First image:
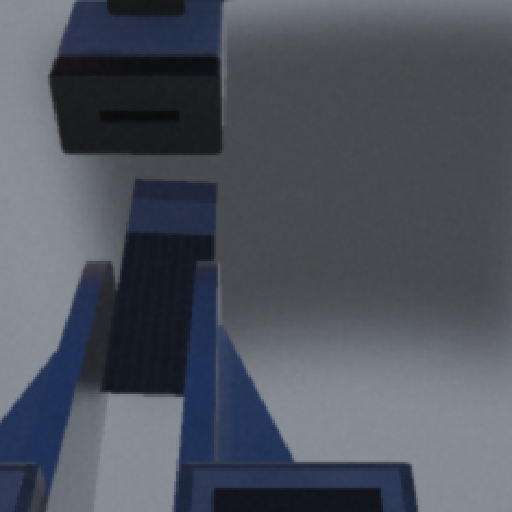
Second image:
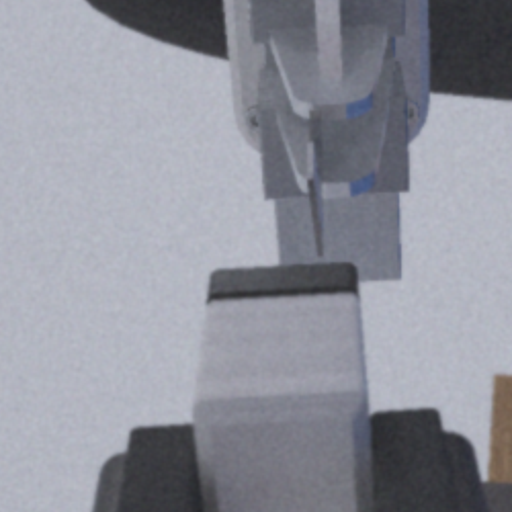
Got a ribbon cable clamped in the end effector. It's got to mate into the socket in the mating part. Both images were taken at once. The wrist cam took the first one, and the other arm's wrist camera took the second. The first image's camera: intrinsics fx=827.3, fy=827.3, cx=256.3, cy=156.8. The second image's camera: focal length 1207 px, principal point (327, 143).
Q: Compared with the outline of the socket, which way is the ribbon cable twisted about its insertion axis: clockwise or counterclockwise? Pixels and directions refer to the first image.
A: It's twisted clockwise.
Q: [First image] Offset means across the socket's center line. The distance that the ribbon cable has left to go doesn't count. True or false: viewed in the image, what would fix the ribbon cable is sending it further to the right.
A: False
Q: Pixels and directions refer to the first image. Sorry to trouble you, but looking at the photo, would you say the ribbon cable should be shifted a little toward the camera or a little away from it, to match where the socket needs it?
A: away
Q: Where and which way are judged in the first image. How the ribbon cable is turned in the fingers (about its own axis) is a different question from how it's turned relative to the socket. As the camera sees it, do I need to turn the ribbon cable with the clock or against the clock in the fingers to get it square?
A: against
